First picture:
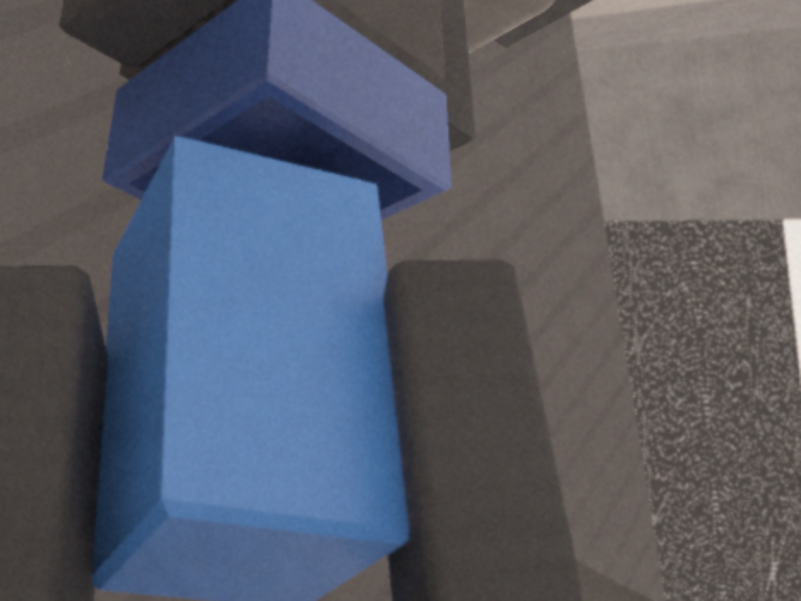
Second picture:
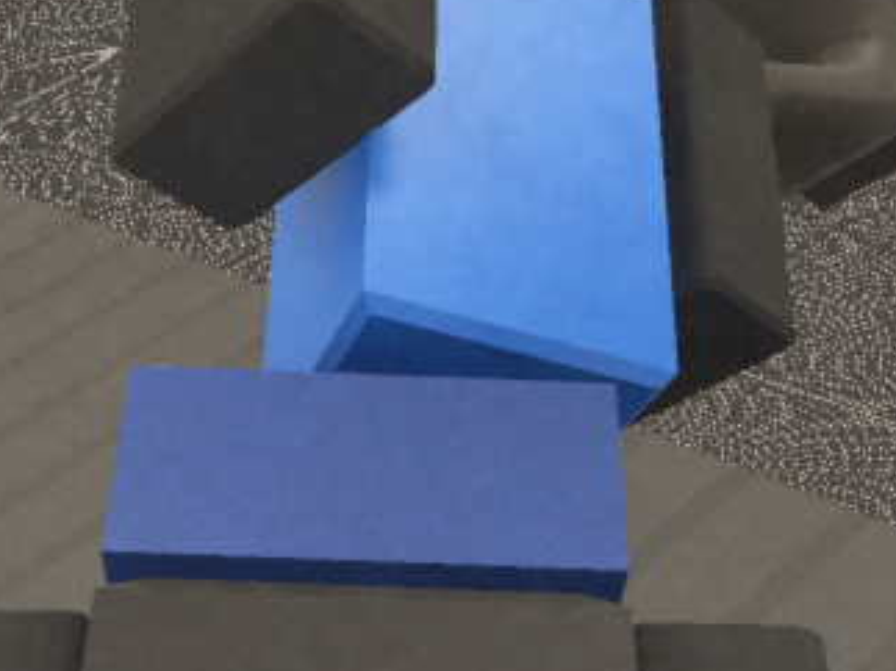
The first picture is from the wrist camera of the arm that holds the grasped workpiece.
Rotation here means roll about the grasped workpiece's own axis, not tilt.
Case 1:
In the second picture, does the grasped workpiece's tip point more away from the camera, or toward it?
Toward
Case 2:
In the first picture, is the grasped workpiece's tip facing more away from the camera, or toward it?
Away
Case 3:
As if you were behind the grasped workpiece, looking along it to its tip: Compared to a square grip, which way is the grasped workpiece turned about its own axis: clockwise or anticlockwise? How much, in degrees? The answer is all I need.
Clockwise, 21.8 degrees
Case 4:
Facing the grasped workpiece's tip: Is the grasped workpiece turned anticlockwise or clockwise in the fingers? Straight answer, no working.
Anticlockwise
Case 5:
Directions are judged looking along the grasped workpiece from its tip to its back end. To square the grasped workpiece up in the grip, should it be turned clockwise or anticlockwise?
Clockwise
